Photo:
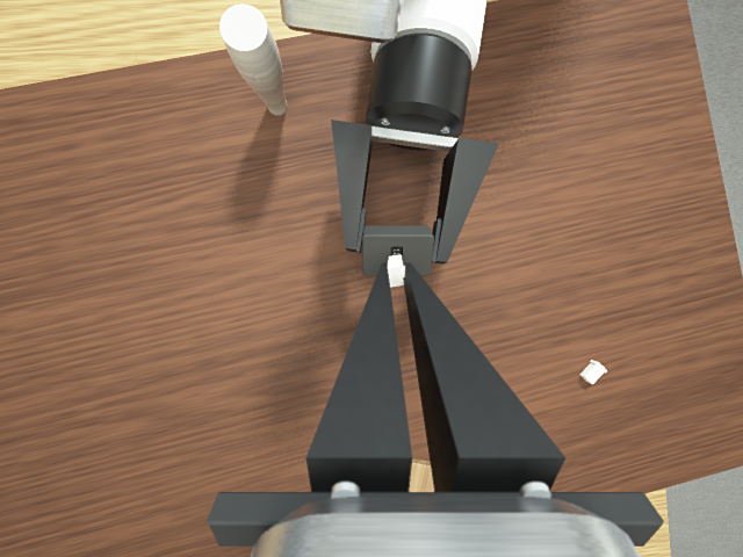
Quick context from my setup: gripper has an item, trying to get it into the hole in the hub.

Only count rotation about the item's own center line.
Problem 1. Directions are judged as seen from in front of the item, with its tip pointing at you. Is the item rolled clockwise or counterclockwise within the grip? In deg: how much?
clockwise, 13.4°

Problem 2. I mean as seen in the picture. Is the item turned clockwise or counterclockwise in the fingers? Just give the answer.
counterclockwise

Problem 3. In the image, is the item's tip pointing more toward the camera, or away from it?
away

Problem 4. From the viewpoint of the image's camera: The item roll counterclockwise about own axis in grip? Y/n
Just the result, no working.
yes
